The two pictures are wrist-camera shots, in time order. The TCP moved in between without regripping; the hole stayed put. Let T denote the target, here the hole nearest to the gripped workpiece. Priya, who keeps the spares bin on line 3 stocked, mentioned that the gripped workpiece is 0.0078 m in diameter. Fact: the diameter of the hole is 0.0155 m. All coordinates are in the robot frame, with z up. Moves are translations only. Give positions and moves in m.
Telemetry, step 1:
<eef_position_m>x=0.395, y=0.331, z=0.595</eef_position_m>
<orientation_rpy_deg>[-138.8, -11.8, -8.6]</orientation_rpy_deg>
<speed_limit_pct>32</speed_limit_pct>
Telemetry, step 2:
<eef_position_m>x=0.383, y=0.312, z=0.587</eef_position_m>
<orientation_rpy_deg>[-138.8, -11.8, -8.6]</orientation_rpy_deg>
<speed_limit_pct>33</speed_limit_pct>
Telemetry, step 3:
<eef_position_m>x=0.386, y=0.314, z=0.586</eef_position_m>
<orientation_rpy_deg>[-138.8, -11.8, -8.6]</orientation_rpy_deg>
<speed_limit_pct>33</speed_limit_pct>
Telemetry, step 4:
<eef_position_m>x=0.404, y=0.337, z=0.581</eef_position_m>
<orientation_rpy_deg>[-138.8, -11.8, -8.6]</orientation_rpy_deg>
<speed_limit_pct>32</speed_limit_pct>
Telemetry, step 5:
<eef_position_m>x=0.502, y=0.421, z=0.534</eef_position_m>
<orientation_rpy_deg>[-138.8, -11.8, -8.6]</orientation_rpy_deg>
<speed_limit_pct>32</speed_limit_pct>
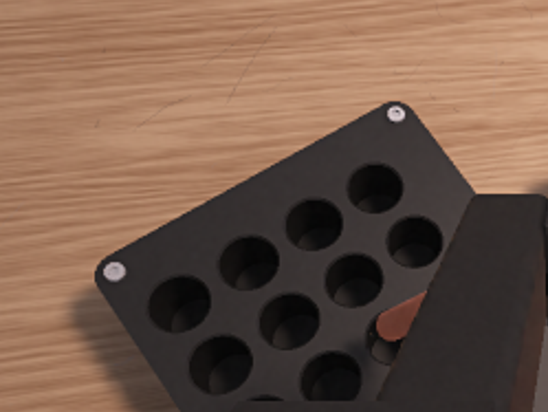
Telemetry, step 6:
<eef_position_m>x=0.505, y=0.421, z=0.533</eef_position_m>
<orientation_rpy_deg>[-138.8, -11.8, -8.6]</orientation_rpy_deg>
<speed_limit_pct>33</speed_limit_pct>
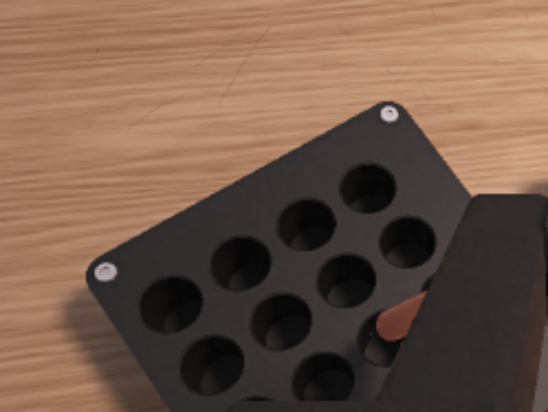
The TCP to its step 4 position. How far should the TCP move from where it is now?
x=-0.101, y=-0.084, z=0.048
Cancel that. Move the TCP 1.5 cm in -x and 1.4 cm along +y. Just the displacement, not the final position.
x=-0.015, y=0.014, z=0.000
